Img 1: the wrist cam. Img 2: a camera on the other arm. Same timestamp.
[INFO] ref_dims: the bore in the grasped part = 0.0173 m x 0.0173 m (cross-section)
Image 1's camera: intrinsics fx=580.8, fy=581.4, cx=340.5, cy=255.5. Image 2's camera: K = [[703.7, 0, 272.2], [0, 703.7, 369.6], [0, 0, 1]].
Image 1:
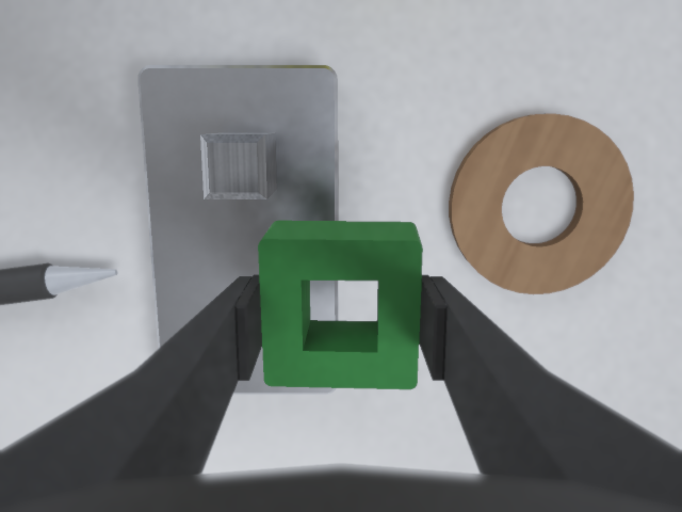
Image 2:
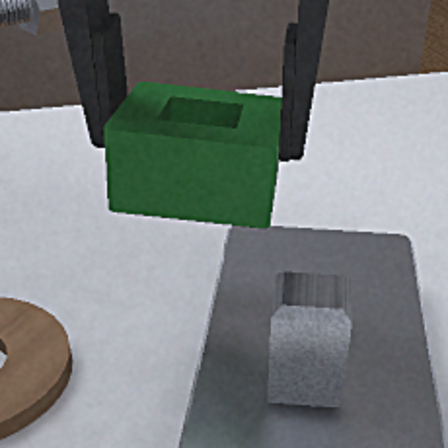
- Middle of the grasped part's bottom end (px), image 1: [343, 289]
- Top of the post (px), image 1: [232, 168]
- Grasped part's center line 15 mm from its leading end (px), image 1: [340, 311]
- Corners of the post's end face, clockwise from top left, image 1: [206, 142], [256, 142], [258, 192], [209, 192]
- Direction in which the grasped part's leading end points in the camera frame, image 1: [0.05, -0.29, 0.96]
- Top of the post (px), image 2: [313, 289]
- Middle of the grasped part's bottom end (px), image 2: [199, 188]
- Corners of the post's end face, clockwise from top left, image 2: [284, 271], [342, 275], [343, 309], [281, 305]
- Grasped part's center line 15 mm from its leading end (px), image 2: [201, 126]
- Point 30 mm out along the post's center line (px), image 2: [325, 154]
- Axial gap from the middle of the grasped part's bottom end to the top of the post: 6.3 mm
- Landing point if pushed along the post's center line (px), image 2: [200, 212]
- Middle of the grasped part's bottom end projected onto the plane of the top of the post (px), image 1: [343, 282]

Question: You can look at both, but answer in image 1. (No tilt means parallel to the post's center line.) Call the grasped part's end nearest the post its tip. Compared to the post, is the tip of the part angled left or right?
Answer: Right.

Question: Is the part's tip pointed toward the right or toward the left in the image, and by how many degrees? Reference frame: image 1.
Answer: Toward the right, 3°

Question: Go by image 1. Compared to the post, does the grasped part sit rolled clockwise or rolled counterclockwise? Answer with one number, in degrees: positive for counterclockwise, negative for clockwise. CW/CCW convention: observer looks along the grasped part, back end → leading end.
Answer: 0

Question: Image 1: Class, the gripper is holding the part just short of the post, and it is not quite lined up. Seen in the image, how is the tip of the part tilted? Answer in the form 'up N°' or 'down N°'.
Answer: up 4°

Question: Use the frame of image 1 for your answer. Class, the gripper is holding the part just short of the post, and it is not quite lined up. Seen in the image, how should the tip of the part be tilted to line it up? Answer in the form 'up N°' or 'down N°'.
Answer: down 4°

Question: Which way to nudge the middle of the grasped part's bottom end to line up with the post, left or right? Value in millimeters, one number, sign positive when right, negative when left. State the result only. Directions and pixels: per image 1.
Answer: -28.3

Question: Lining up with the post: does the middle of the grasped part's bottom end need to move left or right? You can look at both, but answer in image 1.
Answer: Left

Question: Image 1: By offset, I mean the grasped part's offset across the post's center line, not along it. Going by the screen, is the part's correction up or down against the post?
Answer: The correction is up on the screen.

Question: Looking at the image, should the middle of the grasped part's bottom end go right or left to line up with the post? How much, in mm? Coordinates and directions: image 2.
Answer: Right, 25.9 mm
